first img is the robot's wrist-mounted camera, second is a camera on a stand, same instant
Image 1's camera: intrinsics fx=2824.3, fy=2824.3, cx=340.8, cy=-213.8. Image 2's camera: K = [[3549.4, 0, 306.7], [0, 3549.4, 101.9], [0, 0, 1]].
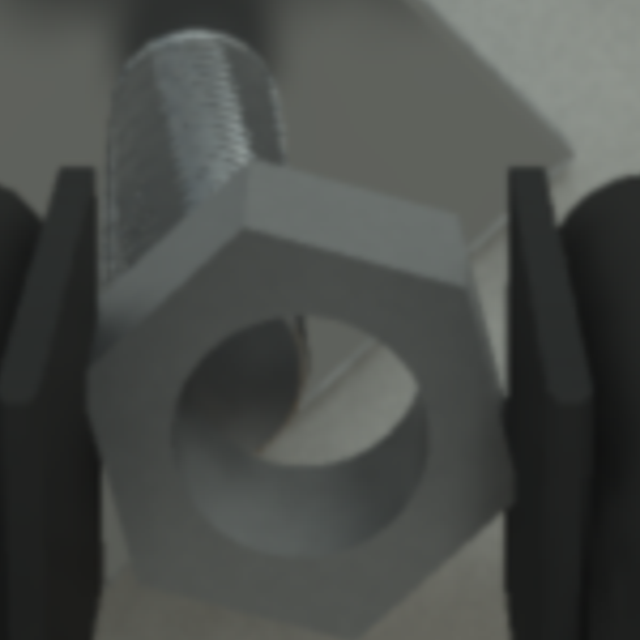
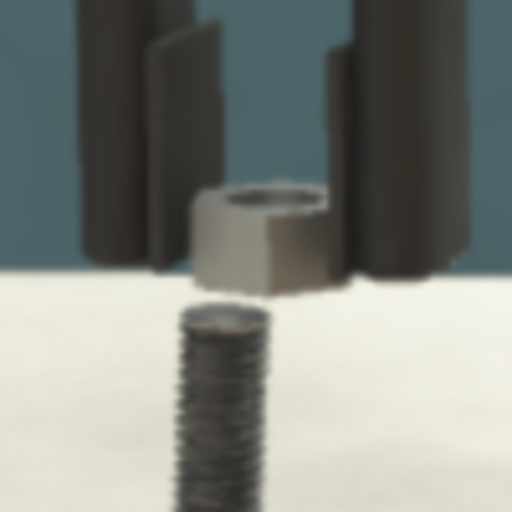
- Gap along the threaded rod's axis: 4.1 mm
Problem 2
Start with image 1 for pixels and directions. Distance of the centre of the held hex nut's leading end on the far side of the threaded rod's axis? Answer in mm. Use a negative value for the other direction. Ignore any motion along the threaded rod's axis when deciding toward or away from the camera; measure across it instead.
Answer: -2.5
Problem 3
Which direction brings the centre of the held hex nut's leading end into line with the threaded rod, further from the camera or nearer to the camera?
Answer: Further
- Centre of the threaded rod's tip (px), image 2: (225, 313)
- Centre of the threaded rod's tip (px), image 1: (199, 373)
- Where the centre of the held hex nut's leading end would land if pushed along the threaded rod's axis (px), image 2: (274, 312)
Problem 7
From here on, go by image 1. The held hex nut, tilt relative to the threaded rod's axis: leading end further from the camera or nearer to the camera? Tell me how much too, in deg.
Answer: Further, 1 deg
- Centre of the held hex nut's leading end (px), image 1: (303, 353)
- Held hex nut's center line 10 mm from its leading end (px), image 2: (274, 200)
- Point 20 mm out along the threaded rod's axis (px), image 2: (231, 152)
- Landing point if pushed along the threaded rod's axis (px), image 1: (299, 322)
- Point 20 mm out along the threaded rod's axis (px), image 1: (202, 552)
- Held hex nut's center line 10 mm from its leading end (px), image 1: (300, 436)
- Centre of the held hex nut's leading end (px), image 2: (275, 280)
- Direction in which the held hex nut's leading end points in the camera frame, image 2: [0.01, 0.99, 0.16]
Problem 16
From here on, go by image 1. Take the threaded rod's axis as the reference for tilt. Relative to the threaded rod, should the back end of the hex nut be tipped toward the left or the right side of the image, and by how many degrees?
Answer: Toward the right side, 3 degrees
